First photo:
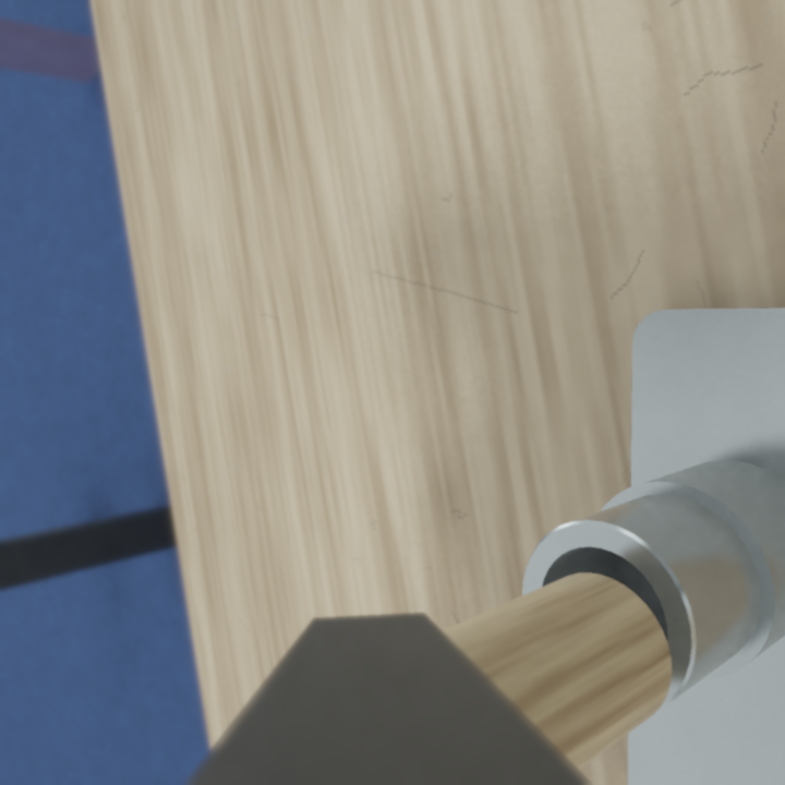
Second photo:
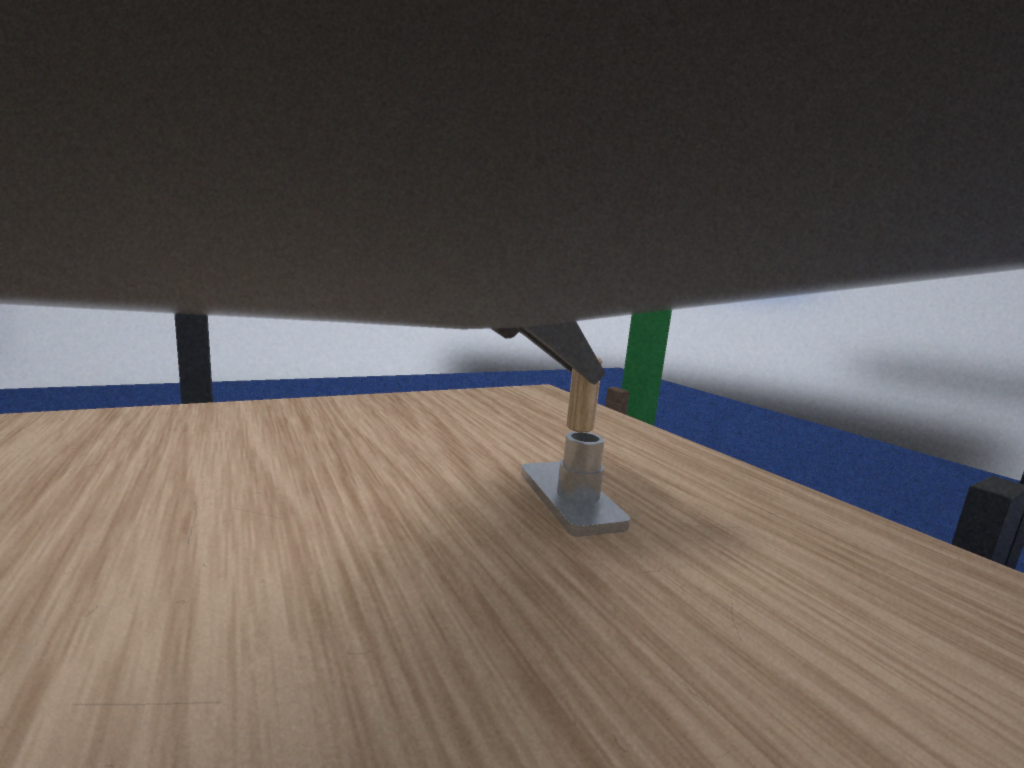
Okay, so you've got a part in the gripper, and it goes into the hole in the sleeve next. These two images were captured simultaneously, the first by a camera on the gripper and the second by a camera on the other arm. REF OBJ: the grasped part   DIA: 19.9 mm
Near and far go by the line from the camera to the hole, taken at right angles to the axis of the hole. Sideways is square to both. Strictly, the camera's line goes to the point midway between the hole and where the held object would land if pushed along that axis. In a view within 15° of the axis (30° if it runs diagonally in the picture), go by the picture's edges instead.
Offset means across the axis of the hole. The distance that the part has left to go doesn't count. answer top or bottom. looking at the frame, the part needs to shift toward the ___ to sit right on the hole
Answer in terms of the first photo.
top

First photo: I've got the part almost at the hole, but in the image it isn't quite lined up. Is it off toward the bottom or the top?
bottom

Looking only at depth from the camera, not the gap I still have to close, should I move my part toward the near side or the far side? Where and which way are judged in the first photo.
Toward the far side.

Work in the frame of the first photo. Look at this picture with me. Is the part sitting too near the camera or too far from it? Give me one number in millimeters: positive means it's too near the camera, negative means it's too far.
+3.8 mm
